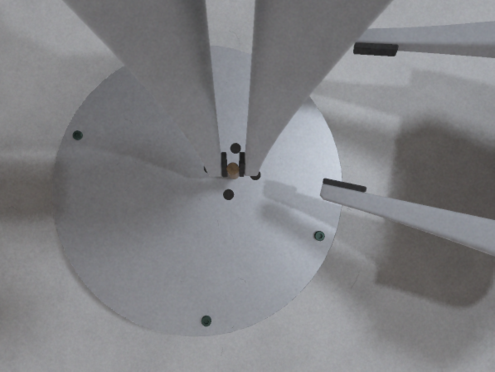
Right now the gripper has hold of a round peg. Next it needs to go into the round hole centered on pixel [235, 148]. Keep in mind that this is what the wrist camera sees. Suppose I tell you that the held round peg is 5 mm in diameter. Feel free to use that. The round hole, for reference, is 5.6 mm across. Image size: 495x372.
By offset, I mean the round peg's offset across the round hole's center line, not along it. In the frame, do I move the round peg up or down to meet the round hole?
up
